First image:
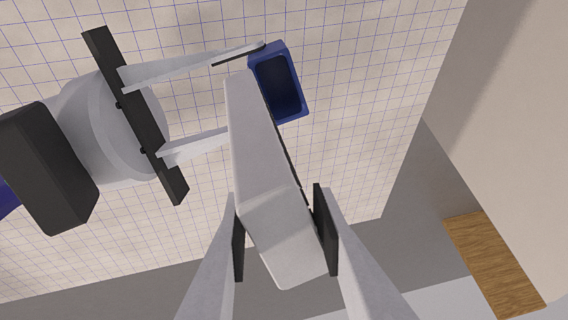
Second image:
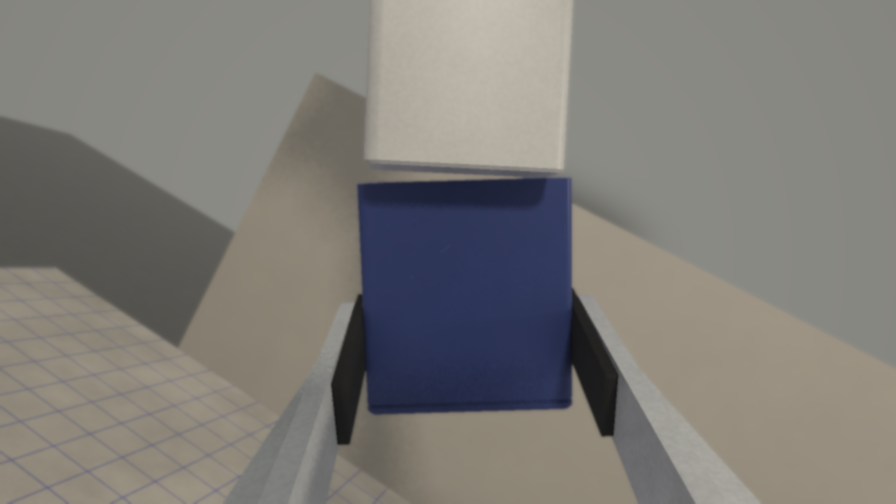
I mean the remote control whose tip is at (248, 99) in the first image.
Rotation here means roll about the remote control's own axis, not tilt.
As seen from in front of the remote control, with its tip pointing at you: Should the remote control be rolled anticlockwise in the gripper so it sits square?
Yes
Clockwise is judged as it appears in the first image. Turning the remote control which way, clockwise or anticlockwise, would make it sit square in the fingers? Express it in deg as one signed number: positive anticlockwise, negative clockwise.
-21
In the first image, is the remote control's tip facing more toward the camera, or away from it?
Away
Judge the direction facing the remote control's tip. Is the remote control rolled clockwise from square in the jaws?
Yes
